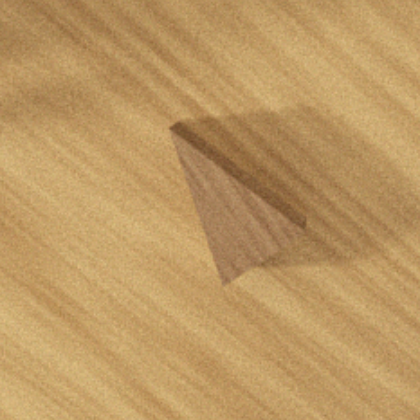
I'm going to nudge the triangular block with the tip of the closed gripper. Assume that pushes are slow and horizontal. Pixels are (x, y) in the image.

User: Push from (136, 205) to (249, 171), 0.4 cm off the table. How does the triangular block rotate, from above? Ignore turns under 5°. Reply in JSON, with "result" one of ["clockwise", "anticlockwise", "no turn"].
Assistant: {"result": "clockwise"}
